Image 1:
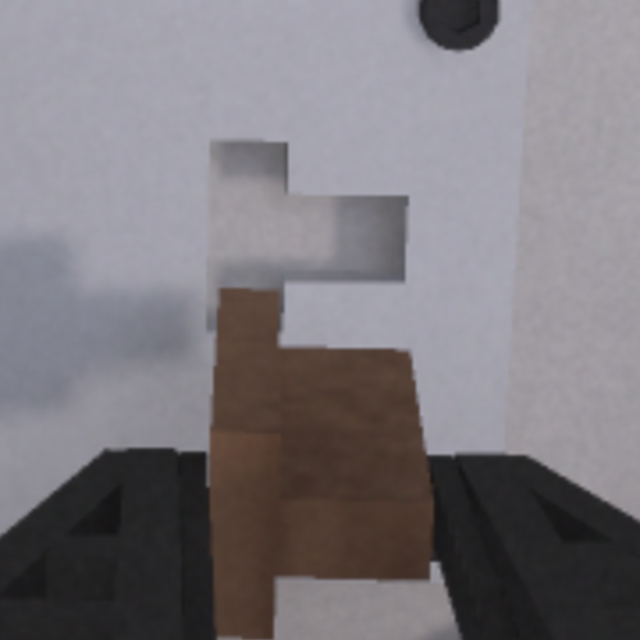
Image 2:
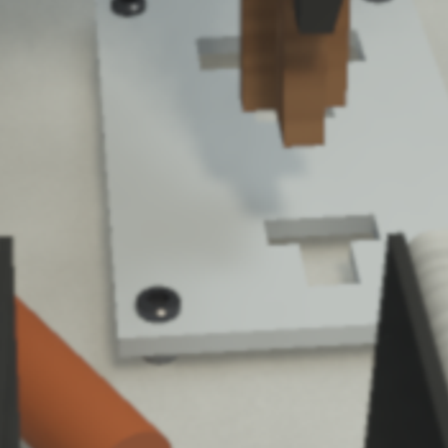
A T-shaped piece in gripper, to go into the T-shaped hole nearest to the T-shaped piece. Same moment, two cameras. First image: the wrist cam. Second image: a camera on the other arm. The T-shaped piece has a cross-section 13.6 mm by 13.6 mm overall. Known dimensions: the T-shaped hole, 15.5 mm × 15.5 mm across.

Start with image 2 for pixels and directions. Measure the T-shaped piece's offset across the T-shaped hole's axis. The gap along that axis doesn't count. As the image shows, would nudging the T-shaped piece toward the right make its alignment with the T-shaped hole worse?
No
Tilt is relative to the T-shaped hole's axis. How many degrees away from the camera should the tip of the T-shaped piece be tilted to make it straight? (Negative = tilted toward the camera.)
2°
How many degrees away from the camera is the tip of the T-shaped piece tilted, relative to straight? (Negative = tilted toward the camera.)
-2°
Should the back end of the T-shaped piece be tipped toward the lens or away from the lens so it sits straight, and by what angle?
Toward the lens, 2°
